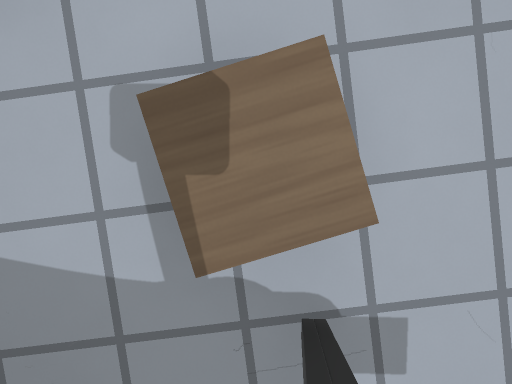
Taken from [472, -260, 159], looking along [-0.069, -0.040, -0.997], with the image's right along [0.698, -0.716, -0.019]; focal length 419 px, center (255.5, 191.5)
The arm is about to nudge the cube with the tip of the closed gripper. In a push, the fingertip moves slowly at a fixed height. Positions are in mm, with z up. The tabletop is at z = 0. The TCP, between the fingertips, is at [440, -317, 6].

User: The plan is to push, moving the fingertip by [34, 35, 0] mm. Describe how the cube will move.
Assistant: It slides, and turns counterclockwise by about 10° (seen from above).

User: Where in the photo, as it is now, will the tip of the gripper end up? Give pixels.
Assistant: [310, 195]

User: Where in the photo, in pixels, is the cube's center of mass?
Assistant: [259, 159]

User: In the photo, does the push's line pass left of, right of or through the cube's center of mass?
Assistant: Right of it

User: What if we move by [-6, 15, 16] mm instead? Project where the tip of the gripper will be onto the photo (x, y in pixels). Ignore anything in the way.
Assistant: [275, 325]

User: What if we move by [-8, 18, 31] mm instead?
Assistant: [264, 344]
